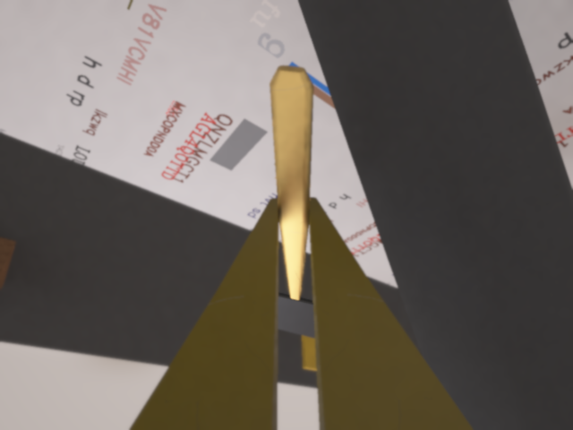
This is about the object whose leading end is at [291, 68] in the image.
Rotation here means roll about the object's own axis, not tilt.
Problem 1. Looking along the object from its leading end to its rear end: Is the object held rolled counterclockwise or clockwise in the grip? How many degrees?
16° clockwise
